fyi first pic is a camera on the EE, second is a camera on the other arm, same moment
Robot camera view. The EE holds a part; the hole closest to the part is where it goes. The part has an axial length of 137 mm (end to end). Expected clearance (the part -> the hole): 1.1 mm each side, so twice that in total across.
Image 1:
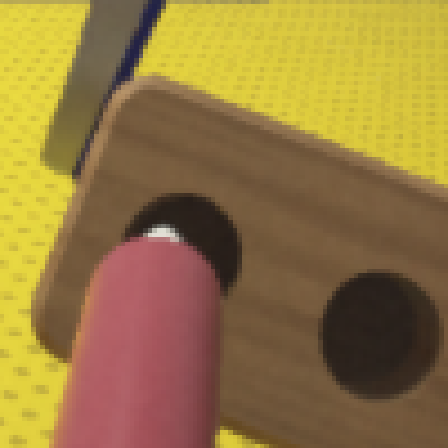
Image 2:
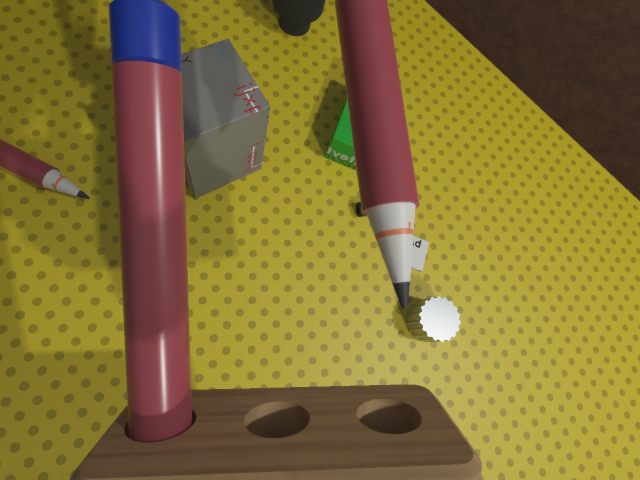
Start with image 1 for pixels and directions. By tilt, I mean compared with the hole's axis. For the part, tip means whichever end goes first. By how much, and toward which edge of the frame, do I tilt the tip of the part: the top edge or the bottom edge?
18° toward the bottom edge
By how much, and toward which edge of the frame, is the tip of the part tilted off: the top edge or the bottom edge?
18° toward the top edge
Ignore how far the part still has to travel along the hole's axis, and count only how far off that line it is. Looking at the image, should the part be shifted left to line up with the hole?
No
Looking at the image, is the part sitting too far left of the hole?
Yes
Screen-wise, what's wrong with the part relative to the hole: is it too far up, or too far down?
It's too far up on the screen.
